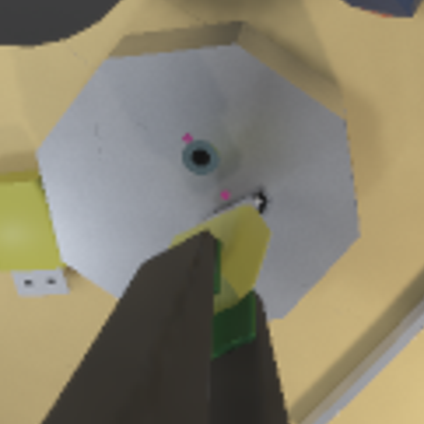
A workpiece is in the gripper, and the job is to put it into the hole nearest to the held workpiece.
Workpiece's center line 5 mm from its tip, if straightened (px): (228,227)
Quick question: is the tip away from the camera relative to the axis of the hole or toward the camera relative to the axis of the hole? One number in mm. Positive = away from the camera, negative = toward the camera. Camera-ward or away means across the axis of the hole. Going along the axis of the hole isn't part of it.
-2
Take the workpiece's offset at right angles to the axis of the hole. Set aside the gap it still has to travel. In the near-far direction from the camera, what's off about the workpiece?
It's too near the camera.
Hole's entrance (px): (238,212)
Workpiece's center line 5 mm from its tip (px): (225,227)
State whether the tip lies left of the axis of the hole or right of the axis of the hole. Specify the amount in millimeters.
Left, 1 mm
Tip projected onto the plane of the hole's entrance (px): (232,205)
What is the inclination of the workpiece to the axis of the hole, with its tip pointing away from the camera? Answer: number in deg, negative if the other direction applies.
-3
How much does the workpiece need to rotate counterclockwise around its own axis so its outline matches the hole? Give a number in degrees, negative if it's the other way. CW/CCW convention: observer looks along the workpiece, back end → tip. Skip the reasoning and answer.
-1
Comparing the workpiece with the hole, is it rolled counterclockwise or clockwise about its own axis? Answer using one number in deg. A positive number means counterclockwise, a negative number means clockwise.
1
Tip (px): (230,216)
